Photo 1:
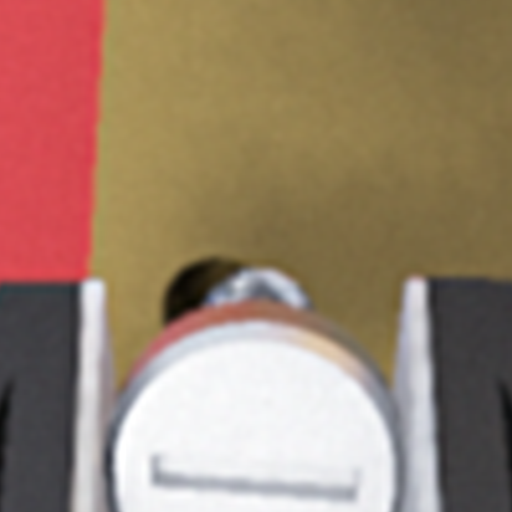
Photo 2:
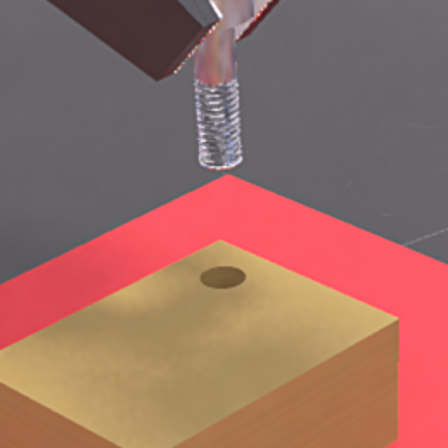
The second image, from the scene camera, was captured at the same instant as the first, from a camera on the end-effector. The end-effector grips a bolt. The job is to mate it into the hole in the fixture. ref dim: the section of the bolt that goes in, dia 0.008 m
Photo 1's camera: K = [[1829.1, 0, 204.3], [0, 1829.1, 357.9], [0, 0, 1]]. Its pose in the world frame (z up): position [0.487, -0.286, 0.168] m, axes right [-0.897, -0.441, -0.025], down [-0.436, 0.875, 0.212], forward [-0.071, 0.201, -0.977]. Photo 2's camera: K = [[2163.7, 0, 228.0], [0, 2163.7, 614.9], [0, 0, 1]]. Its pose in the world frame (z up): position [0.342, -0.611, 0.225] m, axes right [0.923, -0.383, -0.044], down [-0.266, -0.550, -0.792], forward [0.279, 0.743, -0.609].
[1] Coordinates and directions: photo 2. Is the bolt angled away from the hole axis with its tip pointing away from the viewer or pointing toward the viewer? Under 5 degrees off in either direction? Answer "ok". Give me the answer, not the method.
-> ok
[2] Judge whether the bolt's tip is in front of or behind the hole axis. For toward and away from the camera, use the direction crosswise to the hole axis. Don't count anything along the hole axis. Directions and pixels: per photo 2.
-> In front
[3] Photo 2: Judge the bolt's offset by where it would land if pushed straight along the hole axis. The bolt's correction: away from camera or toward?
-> Away from the camera.
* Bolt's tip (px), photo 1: (259, 326)
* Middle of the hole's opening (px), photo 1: (215, 311)
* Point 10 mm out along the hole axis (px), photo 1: (213, 335)
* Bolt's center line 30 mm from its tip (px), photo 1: (255, 450)
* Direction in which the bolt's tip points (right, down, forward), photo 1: [0.04, -0.23, 0.97]
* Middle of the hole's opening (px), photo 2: (222, 277)
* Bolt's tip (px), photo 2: (220, 161)
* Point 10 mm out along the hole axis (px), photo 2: (220, 231)
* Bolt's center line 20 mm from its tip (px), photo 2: (214, 58)
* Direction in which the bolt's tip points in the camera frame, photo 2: [0.05, 0.80, 0.59]
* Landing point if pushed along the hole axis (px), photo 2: (227, 290)
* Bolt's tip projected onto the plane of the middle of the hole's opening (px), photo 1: (258, 262)
